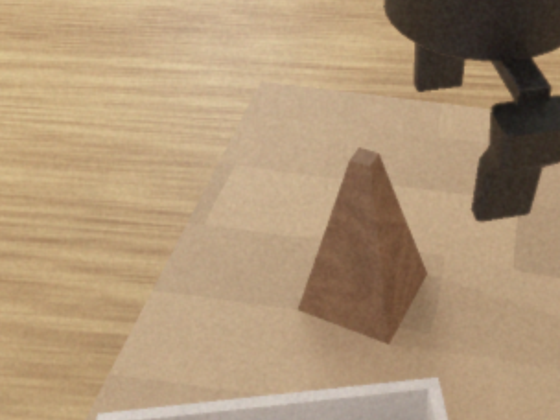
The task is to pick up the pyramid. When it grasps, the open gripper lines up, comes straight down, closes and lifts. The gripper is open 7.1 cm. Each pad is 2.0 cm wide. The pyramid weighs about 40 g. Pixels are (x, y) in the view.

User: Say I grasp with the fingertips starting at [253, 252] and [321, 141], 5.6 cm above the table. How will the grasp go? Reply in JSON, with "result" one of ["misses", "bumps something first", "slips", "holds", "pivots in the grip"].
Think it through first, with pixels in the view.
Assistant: Way in: clear.
Between the pads: nothing. They close 1.0 cm to the side of it.
Answer: {"result": "misses"}
